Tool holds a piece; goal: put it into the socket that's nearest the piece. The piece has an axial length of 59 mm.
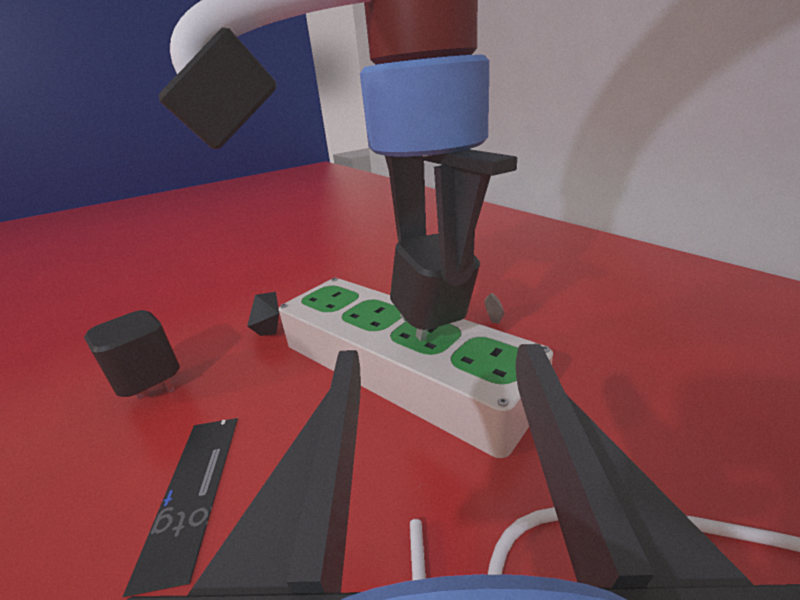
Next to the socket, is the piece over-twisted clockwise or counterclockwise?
clockwise
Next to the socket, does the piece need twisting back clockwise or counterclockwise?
counterclockwise
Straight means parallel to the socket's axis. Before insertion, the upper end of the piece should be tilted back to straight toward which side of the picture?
Left
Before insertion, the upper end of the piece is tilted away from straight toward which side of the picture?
Right
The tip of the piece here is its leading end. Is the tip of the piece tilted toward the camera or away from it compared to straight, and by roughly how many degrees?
Away from the camera, 8.0°
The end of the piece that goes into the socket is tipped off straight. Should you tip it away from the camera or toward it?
toward
